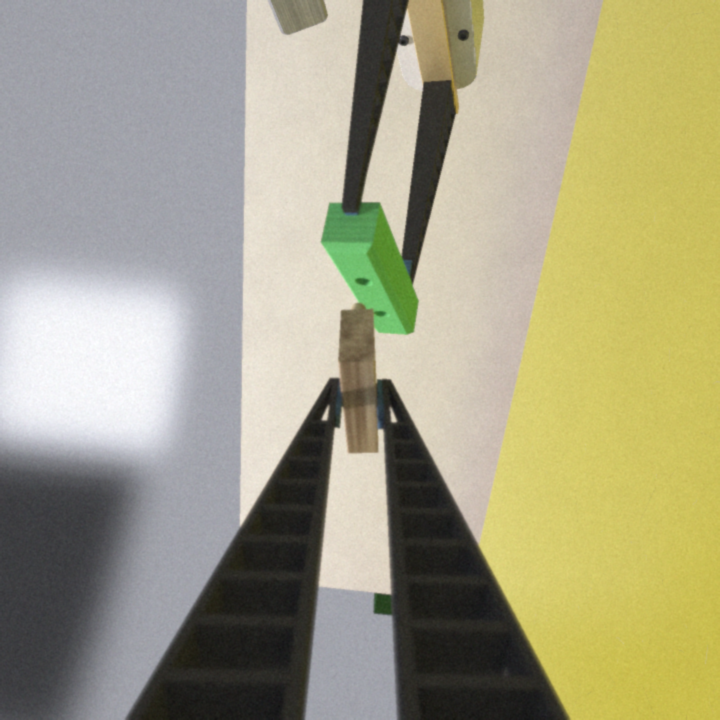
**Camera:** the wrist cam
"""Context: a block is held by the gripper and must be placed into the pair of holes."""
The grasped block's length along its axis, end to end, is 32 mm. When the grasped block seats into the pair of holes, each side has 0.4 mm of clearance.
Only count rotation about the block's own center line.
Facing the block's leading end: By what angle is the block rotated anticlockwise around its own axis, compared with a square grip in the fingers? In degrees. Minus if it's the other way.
-4.0
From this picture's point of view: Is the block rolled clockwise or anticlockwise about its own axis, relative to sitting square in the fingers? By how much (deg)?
4.0° anticlockwise
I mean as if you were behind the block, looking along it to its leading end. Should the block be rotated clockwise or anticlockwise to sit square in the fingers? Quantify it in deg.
4.0° clockwise
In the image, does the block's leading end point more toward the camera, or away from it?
away
